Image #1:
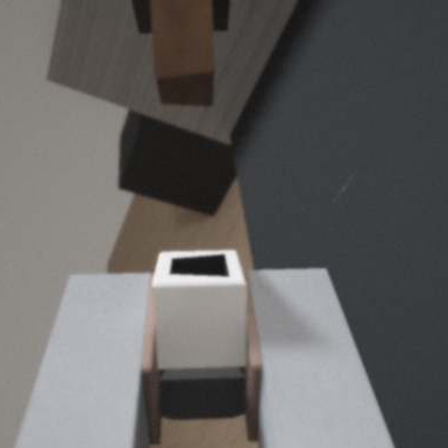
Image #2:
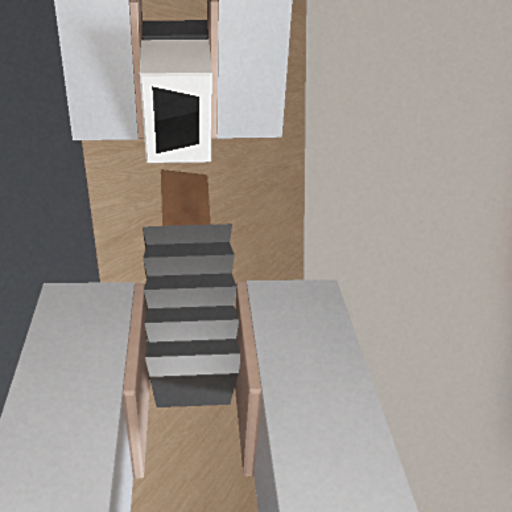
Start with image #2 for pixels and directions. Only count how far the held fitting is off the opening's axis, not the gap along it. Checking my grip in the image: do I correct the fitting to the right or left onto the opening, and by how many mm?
Left, 1.1 mm
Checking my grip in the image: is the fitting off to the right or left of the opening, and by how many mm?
Right, 1.1 mm
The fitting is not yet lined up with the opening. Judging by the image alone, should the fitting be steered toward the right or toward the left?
Toward the left
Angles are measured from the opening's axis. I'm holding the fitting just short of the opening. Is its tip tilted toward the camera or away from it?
Toward the camera.
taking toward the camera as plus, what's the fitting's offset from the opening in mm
+2.0 mm
